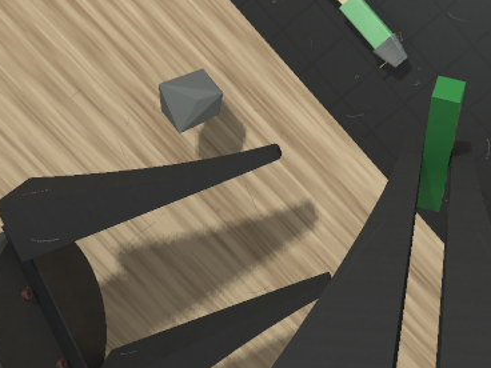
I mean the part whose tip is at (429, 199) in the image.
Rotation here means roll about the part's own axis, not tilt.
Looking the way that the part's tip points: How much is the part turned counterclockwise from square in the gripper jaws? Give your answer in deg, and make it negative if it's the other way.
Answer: -9
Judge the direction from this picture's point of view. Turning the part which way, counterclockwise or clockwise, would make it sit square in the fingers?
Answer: counterclockwise
